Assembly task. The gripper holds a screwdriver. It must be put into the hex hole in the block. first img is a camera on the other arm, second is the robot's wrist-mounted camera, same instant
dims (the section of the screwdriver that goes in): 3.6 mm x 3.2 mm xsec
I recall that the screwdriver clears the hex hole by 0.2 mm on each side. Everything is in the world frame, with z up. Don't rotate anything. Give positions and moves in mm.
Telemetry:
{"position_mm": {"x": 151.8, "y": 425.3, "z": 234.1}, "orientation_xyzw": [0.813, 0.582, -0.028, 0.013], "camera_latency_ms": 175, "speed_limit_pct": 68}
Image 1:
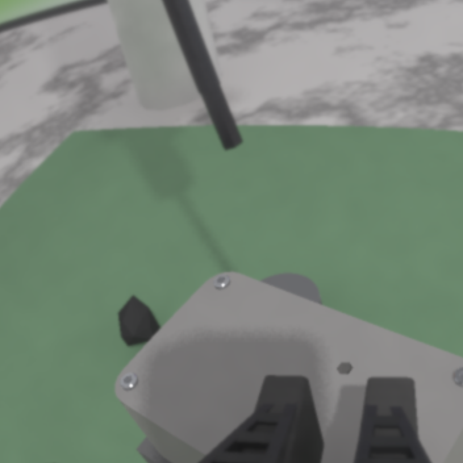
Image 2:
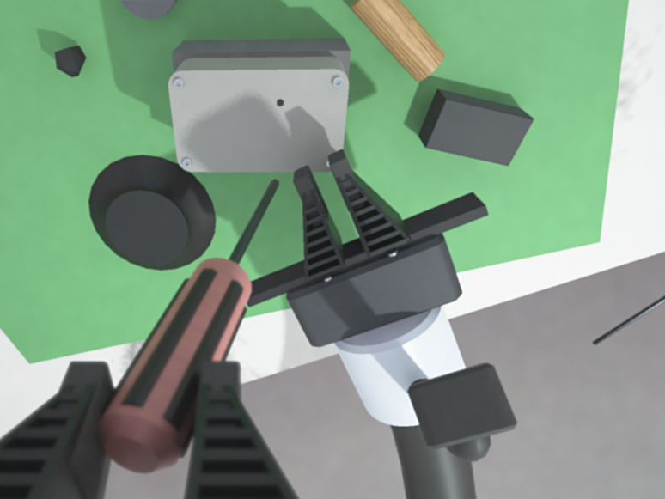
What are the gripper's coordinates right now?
{"x": 151.8, "y": 425.3, "z": 234.1}
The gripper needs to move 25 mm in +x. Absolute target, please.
{"x": 176.8, "y": 425.3, "z": 234.1}
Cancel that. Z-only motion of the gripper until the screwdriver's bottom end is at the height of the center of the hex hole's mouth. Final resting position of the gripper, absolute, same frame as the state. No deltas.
{"x": 151.8, "y": 425.3, "z": 165.5}
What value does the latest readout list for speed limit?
68%
